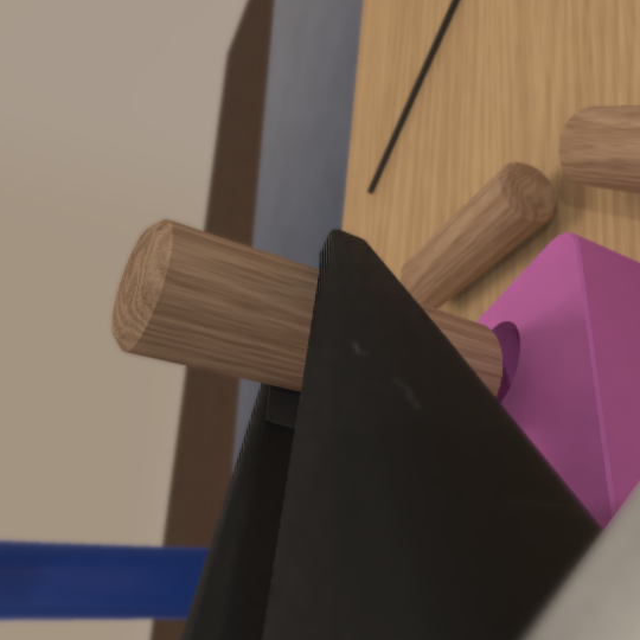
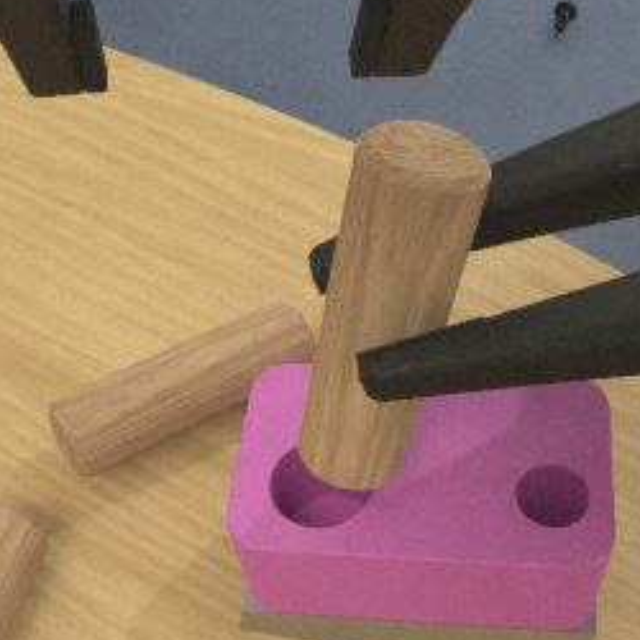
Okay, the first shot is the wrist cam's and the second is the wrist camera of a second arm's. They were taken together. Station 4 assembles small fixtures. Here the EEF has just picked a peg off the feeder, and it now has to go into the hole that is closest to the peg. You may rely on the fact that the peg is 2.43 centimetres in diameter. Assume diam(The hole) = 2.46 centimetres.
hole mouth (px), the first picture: (492, 368)
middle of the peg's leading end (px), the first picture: (472, 375)
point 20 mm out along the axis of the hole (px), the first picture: (420, 340)
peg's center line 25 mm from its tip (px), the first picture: (385, 351)
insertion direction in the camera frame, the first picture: [0.90, 0.36, 0.24]
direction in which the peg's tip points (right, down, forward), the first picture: [0.80, 0.30, 0.52]
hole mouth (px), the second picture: (321, 482)
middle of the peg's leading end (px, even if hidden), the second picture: (349, 455)
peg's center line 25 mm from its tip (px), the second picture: (370, 374)
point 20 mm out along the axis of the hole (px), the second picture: (311, 432)
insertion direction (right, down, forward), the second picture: [0.13, 0.47, 0.87]
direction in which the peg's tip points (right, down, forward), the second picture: [-0.12, 0.60, 0.79]
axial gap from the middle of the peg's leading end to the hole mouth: 7.5 mm
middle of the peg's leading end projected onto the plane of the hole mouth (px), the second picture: (351, 473)
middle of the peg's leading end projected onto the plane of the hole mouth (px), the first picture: (499, 385)
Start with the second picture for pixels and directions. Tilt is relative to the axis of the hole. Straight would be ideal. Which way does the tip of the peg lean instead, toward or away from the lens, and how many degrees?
Toward the lens, 7°
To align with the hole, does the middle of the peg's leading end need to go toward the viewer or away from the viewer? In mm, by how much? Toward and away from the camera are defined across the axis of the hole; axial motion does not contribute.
1.2 mm toward
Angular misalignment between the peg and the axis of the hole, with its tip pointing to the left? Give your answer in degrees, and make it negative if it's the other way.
15
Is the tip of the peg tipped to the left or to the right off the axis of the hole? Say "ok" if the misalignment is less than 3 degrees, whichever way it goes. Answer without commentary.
left
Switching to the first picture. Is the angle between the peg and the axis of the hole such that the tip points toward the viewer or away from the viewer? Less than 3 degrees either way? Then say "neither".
away
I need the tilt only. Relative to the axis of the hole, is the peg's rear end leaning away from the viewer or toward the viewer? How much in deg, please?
17 degrees toward
